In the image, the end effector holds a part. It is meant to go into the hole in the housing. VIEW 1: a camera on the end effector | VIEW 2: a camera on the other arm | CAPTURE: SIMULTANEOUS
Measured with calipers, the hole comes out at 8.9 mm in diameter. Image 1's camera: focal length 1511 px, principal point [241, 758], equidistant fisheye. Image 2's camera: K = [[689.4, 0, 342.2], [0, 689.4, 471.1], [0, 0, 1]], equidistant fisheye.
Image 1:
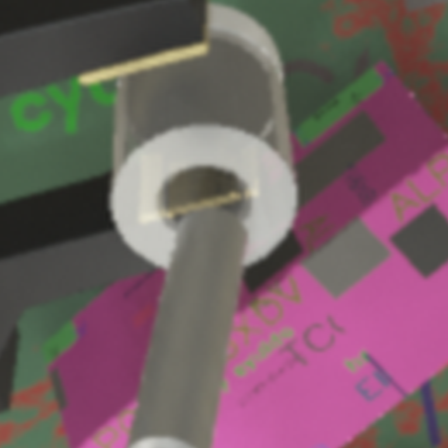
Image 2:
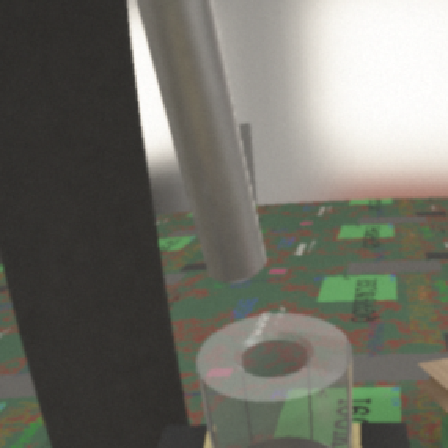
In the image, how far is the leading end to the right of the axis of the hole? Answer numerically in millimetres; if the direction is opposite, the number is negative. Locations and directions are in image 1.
0.8

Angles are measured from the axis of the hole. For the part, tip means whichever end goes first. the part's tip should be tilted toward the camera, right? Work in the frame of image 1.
yes

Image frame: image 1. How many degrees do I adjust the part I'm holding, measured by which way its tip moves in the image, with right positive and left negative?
-8°

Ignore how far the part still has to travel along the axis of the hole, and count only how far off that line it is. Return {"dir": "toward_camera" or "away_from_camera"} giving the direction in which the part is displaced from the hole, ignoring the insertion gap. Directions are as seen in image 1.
{"dir": "toward_camera"}

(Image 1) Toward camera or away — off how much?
4.0 mm toward the camera.
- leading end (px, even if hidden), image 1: [213, 233]
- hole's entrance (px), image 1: [204, 202]
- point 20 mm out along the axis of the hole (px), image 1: [209, 316]
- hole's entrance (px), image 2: [273, 353]
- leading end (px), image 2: [238, 269]
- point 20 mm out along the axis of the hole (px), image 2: [262, 208]
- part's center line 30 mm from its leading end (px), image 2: [181, 32]
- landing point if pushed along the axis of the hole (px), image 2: [246, 346]
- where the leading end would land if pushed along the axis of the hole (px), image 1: [210, 171]
